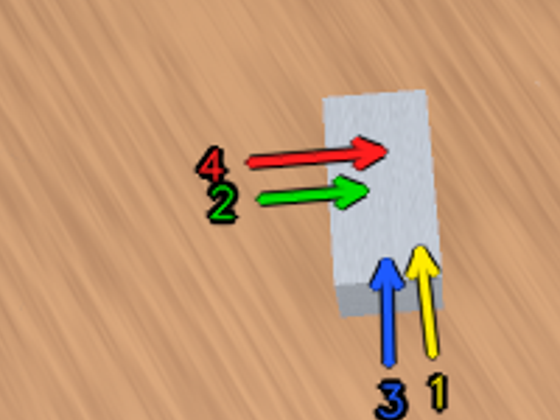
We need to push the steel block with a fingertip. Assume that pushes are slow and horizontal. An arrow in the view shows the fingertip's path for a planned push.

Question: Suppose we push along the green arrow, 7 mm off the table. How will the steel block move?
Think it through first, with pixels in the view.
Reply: The push goes from (262, 199) to (361, 190).
In the view, it goes mostly right.
The center of mass is at (383, 203). Projected to the push's height, it's at (384, 214).
The push's line passes above the center of mass.
Pushing right, above the center of mass, turns it clockwise.
Answer: It slides, and turns clockwise by about 30° (seen from above).
